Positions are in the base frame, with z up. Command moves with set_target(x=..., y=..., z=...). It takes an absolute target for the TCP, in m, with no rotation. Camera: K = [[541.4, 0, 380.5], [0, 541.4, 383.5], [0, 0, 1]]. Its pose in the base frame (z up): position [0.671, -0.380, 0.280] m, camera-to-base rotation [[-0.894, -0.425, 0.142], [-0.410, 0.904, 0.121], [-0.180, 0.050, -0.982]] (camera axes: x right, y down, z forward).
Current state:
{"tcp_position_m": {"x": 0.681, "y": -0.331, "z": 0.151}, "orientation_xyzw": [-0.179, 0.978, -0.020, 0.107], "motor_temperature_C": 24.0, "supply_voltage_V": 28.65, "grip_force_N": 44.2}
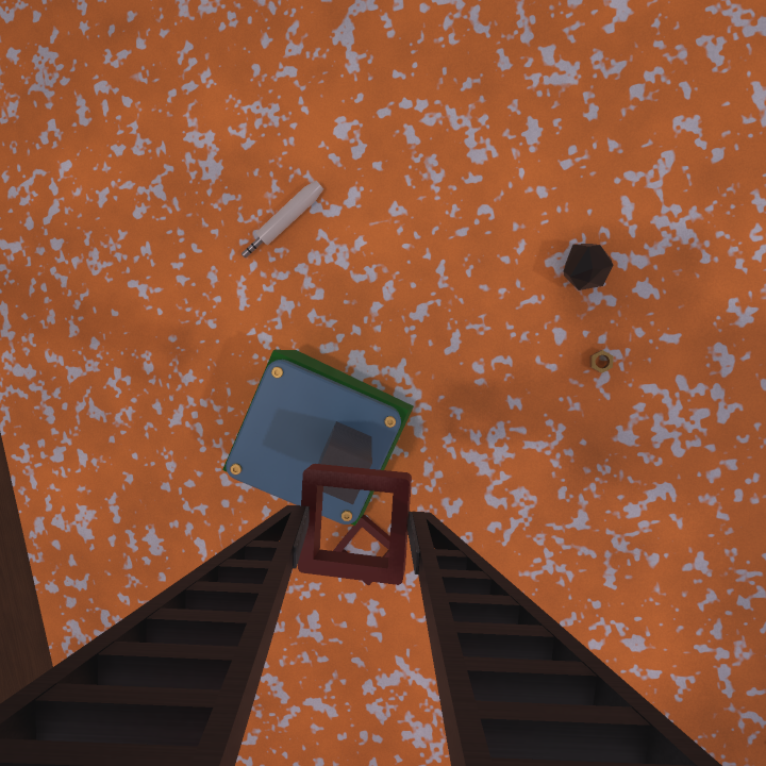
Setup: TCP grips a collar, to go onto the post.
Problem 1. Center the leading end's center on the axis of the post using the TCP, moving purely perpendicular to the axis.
set_target(x=0.684, y=-0.317, z=0.152)

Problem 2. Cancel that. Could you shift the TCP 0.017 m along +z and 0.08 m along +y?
set_target(x=0.681, y=-0.251, z=0.168)
